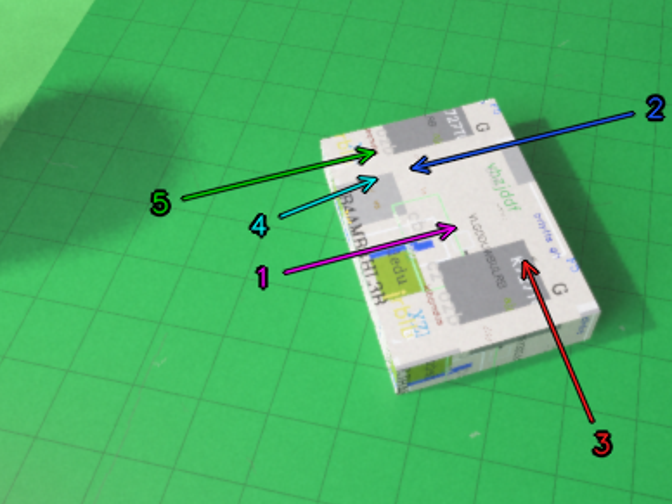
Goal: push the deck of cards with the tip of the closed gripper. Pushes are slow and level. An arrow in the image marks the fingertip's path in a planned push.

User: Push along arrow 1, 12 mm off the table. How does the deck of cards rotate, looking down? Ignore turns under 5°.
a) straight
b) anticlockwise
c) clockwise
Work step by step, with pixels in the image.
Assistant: The push goes from (285, 272) to (453, 228).
In the image, it goes mostly right.
The center of mass is at (449, 235). Projected to the push's height, it's at (449, 229).
The push's line passes through the center of mass.
Pushing right, through the center of mass, slides it with almost no turn.
Answer: a
